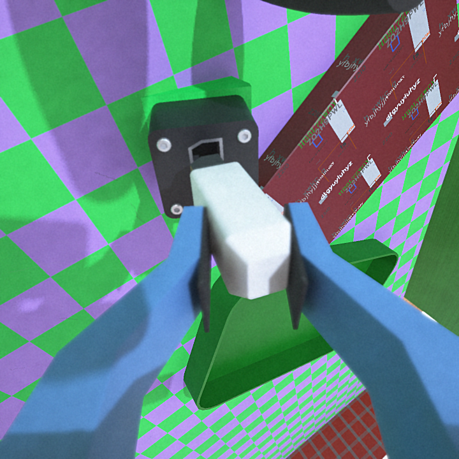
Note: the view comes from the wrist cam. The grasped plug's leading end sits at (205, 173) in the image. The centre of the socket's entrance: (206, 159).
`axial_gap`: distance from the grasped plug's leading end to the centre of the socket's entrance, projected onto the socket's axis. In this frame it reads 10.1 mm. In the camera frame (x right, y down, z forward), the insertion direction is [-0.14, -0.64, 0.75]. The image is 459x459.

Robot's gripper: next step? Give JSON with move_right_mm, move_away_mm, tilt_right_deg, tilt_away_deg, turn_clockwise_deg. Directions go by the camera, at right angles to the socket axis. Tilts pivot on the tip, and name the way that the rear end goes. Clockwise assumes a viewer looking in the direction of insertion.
{"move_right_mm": 1.4, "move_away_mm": 0.1, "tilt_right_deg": -11, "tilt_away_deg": 3, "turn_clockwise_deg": -1}
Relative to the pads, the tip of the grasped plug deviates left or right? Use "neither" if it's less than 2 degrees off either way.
left
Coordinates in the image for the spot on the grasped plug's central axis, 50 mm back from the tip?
(260, 264)
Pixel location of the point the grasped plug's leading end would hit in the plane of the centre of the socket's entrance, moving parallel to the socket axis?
(203, 160)
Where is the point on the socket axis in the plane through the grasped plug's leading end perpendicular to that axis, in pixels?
(209, 173)
